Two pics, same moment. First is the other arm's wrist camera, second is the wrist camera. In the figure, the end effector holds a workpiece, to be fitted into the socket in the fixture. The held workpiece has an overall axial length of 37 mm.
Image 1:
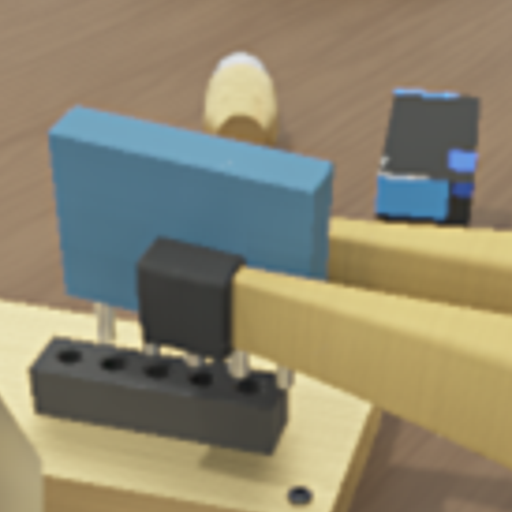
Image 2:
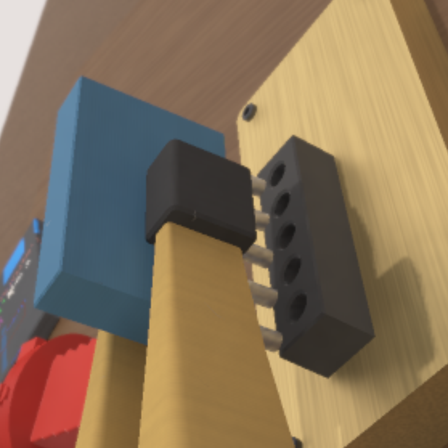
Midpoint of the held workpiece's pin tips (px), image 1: (195, 360)
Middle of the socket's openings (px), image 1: (158, 369)
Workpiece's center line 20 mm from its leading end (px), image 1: (192, 252)
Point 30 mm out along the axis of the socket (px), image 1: (147, 199)
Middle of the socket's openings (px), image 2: (285, 235)
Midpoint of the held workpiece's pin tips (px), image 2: (268, 259)
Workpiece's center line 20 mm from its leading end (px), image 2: (158, 218)
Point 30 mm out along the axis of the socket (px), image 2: (131, 160)
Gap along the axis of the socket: 3.6 mm
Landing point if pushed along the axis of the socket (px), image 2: (286, 268)
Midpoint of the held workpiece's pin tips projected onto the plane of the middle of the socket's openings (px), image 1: (196, 378)

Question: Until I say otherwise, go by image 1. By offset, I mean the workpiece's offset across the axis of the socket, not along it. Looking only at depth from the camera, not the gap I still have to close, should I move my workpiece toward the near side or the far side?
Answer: Toward the far side.

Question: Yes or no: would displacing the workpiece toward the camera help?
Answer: No

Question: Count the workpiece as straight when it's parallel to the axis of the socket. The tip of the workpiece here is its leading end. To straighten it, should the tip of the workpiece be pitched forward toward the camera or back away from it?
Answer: The tip should be pitched forward toward the camera.

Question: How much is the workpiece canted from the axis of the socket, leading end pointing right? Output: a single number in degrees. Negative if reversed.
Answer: -1

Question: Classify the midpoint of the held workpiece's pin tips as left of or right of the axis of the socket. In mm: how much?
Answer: 6.2 mm right

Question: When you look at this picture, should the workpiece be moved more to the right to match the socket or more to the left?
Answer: left
